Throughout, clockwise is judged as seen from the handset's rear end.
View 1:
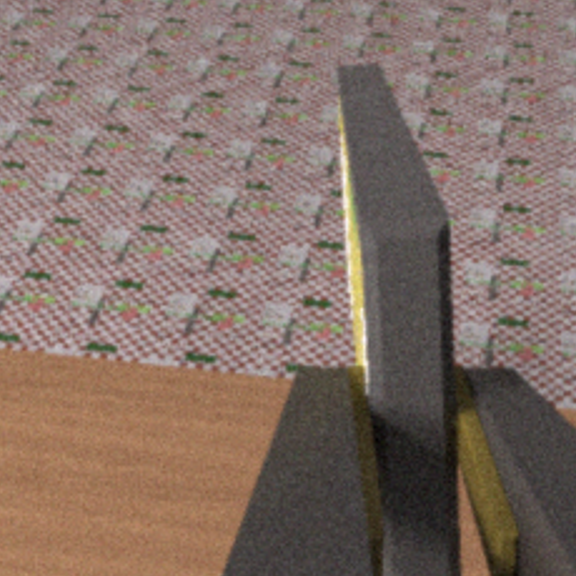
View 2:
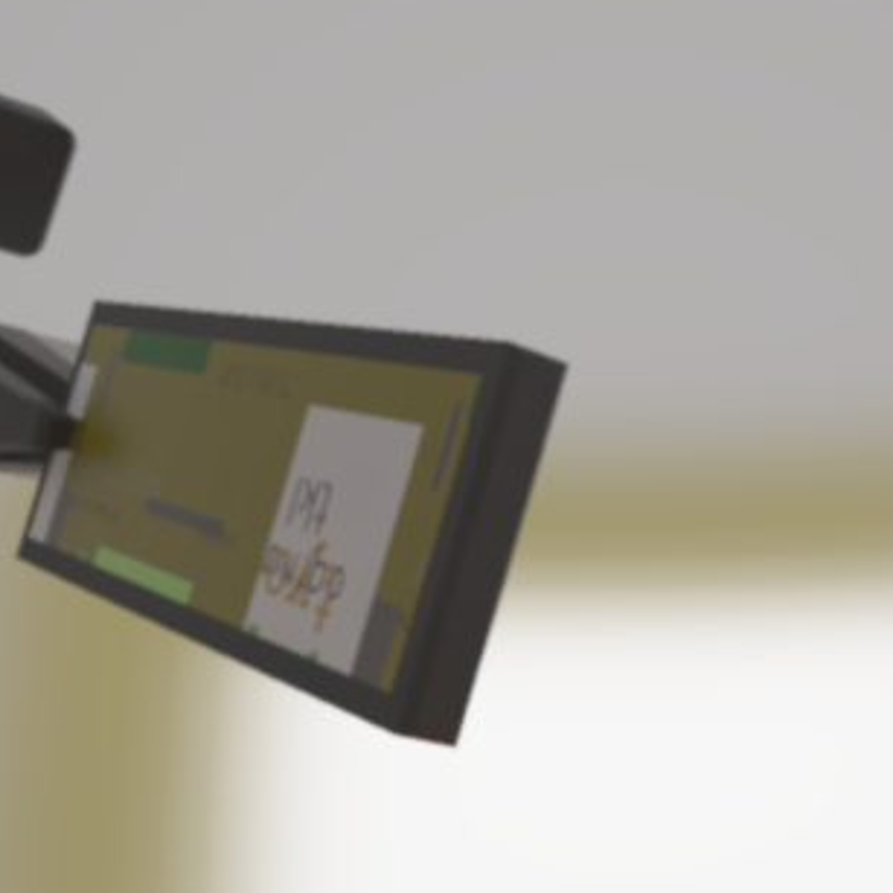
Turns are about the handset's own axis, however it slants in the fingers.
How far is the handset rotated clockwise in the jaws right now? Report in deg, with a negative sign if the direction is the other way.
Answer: -4
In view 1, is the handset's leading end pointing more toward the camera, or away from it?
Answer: away
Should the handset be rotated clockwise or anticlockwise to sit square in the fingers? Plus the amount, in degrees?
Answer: 4° clockwise
